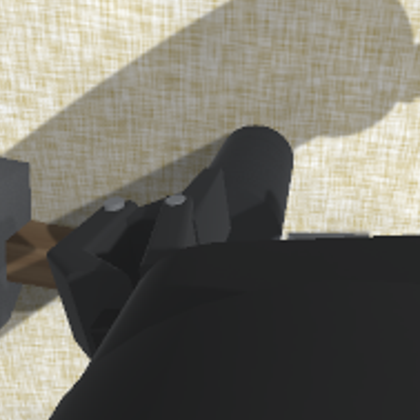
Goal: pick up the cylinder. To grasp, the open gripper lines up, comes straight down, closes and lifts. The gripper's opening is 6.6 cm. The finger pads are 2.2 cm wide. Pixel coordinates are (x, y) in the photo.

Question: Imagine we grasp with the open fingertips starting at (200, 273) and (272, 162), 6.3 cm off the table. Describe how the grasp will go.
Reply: It's held firmly, and lifts cleanly.
